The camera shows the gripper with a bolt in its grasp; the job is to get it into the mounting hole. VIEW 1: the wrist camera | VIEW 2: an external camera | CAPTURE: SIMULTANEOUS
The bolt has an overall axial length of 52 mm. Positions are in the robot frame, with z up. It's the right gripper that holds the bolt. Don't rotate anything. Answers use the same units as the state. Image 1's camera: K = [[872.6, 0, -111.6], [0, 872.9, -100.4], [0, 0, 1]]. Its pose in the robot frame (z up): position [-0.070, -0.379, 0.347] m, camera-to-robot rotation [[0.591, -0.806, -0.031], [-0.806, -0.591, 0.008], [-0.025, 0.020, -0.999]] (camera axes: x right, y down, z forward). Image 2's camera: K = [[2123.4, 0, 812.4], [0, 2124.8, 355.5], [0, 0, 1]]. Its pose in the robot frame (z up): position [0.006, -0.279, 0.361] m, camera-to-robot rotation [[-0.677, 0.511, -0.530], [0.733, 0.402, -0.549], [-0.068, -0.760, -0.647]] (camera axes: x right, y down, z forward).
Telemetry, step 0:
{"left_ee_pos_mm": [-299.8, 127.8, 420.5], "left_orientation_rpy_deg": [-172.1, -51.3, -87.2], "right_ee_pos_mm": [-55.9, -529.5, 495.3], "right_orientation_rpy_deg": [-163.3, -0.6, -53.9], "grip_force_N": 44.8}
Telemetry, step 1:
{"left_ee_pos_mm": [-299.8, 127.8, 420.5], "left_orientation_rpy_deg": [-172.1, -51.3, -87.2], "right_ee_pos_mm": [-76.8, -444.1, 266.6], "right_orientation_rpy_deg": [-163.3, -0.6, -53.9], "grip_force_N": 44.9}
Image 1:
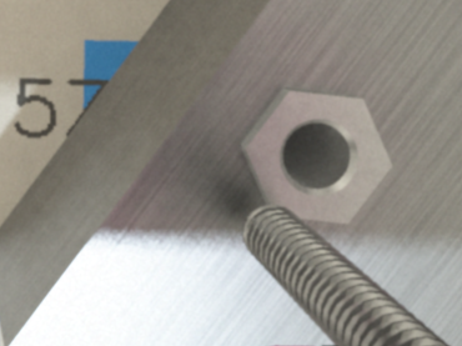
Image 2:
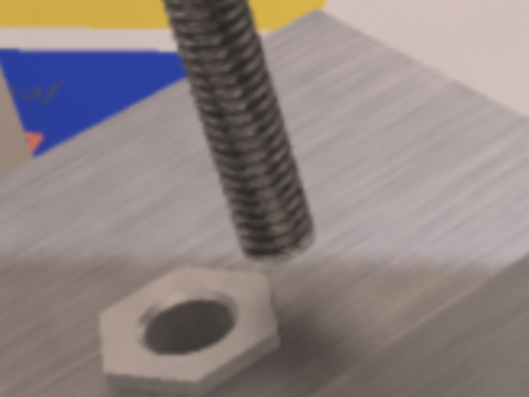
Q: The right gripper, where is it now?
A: [-76.8, -444.1, 266.6]

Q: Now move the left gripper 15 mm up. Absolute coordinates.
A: [-299.8, 127.8, 435.5]

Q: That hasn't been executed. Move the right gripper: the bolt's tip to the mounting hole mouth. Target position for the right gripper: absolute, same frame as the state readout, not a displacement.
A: [-65.1, -445.1, 263.0]
